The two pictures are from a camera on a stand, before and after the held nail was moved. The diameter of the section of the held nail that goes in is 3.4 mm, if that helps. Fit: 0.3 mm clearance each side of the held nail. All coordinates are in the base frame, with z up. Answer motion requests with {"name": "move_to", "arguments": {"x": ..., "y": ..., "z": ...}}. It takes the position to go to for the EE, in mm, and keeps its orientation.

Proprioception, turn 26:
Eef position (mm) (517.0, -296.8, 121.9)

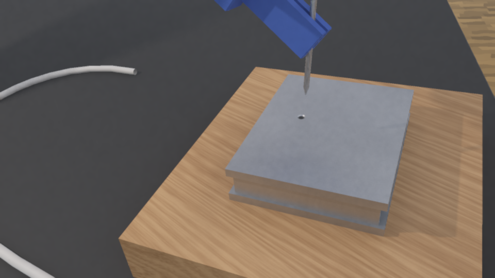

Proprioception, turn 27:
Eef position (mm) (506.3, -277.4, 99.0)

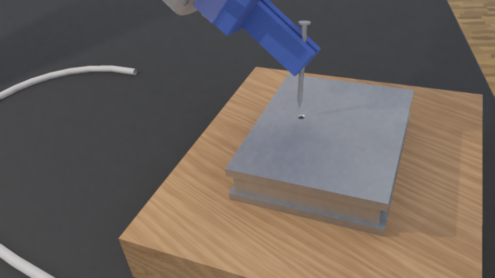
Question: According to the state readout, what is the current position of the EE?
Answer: (506.3, -277.4, 99.0)
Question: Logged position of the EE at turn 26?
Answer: (517.0, -296.8, 121.9)
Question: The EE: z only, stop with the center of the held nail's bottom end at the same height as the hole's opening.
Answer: {"name": "move_to", "arguments": {"x": 506.3, "y": -277.4, "z": 92.5}}
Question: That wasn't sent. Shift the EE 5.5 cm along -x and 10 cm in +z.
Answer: {"name": "move_to", "arguments": {"x": 451.3, "y": -277.4, "z": 199.0}}
